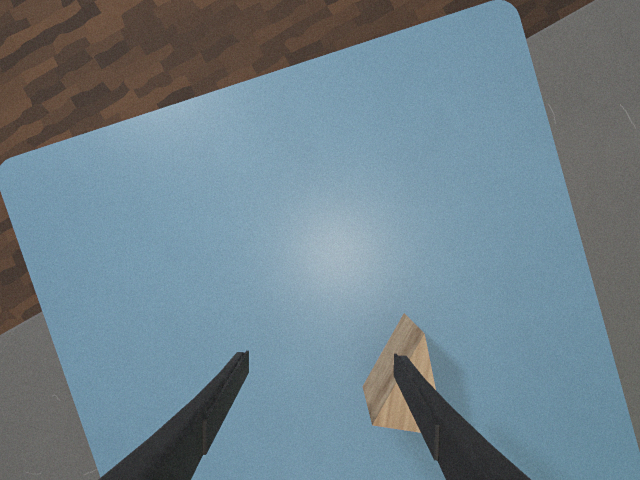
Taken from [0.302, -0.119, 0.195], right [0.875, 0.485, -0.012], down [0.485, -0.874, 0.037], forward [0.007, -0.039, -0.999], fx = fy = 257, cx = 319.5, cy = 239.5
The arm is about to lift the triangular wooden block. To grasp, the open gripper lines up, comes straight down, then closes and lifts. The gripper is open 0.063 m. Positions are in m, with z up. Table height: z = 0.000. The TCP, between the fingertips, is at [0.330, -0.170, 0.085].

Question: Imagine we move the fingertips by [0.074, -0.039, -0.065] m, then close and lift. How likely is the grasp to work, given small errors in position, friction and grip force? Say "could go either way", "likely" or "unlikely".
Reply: could go either way

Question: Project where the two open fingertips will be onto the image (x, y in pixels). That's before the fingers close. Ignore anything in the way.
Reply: [341, 412] and [432, 414]

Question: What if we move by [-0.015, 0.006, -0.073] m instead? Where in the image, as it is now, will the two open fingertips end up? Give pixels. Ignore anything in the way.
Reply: [264, 292] and [352, 294]

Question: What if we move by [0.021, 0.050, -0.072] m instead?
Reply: [337, 263] and [426, 265]

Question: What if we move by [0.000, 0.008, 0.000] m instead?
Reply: [257, 346] and [402, 349]
